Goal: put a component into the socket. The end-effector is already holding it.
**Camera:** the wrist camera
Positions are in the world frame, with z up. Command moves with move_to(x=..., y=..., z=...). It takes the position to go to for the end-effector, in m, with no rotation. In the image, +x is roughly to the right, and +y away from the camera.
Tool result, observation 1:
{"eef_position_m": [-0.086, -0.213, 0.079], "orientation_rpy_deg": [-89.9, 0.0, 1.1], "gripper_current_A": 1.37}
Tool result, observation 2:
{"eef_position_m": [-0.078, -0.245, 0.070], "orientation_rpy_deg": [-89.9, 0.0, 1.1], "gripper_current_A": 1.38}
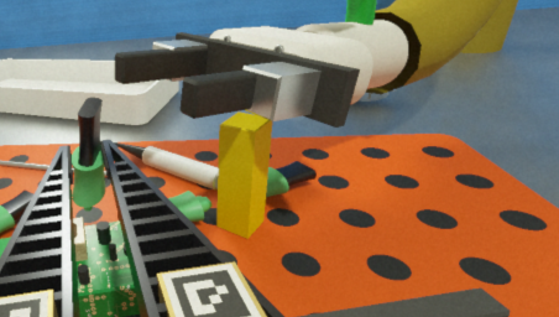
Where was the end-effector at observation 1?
[-0.086, -0.213, 0.079]
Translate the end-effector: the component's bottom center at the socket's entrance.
move_to(x=-0.088, y=-0.251, z=0.062)
